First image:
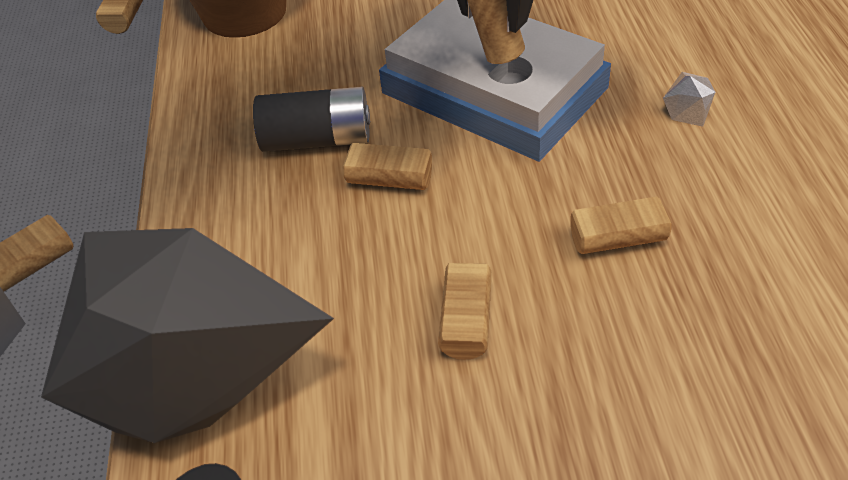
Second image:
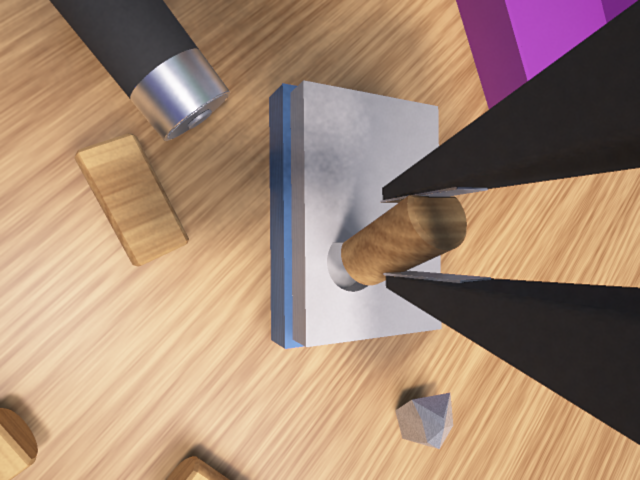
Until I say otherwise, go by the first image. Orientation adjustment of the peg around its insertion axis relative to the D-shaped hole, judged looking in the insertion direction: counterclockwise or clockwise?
clockwise
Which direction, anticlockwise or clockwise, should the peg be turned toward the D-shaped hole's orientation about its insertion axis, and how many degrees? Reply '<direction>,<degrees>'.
clockwise,2
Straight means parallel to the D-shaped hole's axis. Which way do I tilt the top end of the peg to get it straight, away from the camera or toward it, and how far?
Toward the camera, 10 degrees
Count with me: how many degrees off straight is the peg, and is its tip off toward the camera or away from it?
10 degrees, toward the camera.
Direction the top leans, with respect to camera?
Away from the camera.
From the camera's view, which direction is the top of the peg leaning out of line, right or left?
Left
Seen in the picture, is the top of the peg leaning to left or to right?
left
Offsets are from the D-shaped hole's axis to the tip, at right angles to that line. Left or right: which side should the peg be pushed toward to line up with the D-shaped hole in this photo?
right
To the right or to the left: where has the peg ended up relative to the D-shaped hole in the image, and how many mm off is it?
To the left, 2 mm
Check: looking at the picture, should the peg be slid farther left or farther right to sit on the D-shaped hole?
Farther right
